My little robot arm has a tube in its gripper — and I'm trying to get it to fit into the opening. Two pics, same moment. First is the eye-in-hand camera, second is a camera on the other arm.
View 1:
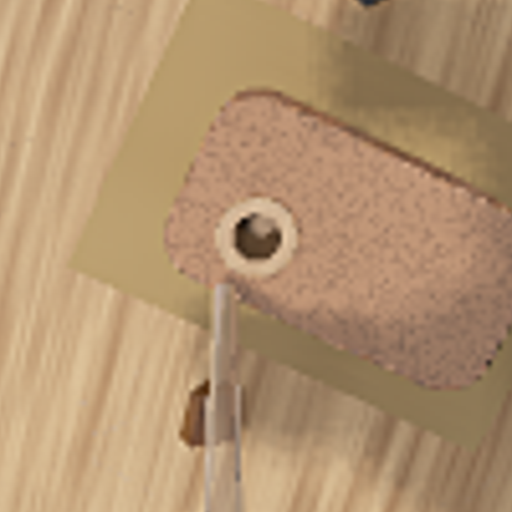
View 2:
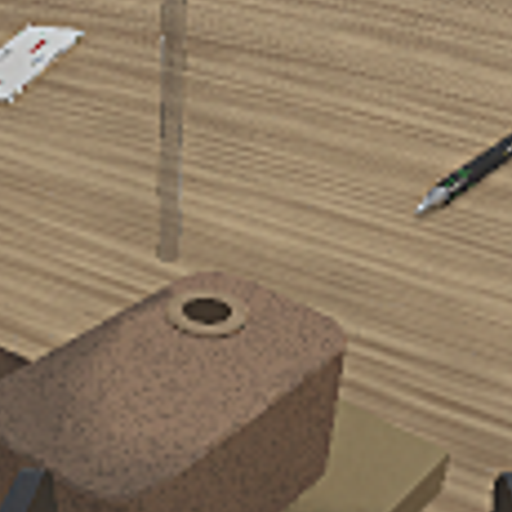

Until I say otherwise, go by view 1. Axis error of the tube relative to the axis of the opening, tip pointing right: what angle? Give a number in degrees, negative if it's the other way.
-3
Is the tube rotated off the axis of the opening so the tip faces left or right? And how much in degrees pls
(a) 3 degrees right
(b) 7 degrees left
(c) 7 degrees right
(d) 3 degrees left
d
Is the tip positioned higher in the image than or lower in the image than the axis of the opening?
lower
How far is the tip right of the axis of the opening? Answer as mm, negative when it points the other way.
-6.0
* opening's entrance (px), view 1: (257, 237)
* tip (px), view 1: (225, 294)
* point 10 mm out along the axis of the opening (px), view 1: (255, 247)
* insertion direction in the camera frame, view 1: [0.05, -0.29, 0.96]
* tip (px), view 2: (168, 256)
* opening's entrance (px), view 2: (207, 310)
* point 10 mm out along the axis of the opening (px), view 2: (210, 267)
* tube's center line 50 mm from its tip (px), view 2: (174, 21)
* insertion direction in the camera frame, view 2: [-0.09, 0.84, 0.53]
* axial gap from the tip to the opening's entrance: 7.3 mm
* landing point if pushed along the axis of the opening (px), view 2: (167, 287)
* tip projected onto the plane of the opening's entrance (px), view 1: (226, 285)
